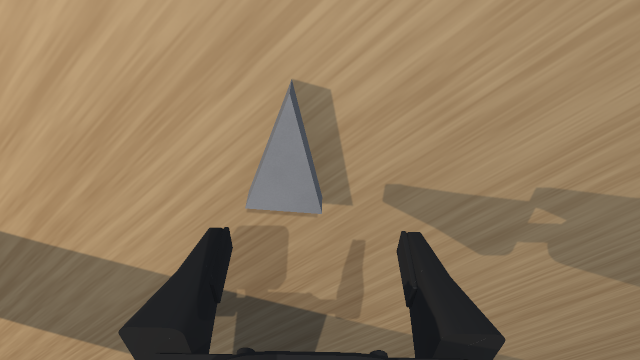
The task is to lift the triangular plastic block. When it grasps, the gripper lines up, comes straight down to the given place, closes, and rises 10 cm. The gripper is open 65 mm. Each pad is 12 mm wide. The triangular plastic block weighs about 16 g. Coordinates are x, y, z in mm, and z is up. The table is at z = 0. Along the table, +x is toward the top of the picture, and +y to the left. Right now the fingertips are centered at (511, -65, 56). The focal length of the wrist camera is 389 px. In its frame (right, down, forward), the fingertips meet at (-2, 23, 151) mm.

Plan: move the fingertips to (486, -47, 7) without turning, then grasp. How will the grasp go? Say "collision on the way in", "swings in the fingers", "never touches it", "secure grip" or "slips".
secure grip

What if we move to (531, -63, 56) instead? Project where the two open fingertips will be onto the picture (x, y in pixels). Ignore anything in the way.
(218, 197) and (402, 202)

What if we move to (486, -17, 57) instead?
(129, 274) and (281, 278)

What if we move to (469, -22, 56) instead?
(152, 297) and (294, 300)

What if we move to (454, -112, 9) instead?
(343, 239) and (456, 242)

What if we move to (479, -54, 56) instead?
(217, 284) and (365, 287)

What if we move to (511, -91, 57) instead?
(299, 237) and (467, 241)

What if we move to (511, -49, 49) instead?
(194, 223) and (356, 227)
